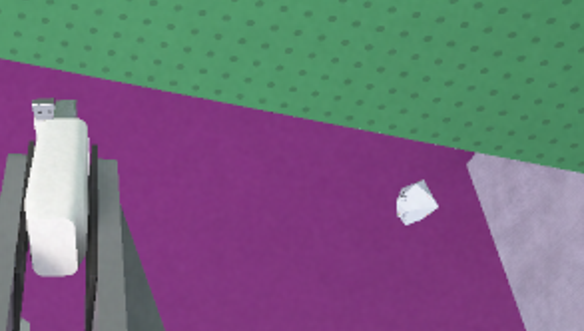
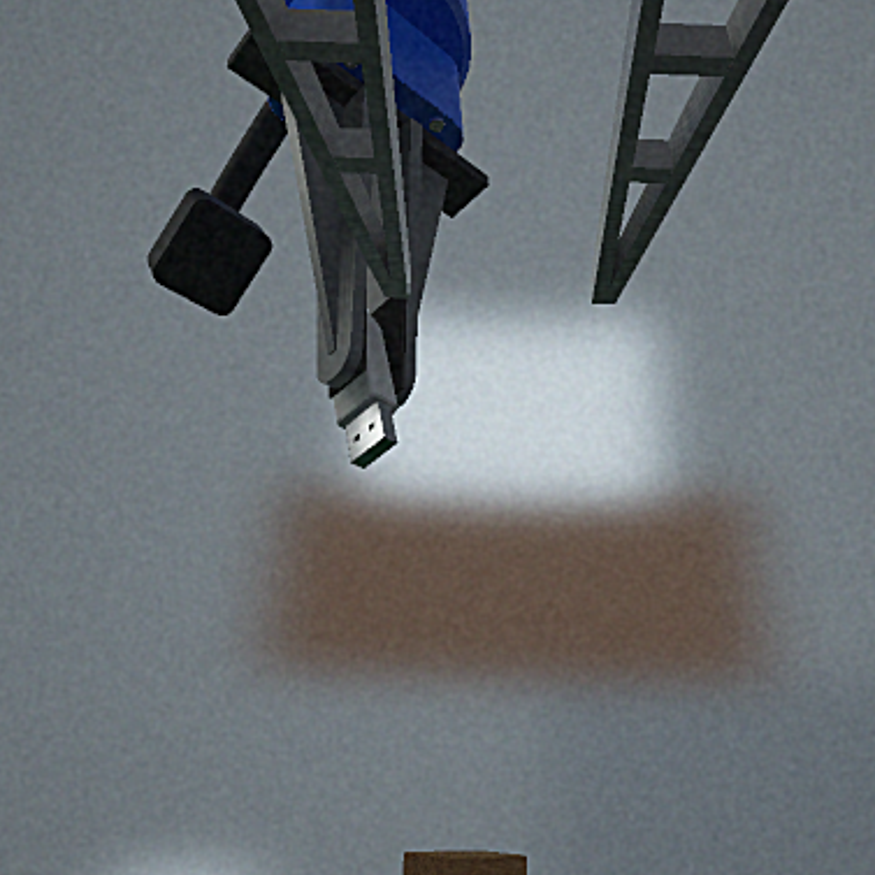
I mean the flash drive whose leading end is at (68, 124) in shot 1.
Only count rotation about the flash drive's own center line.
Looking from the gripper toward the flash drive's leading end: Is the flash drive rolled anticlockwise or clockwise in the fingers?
Anticlockwise
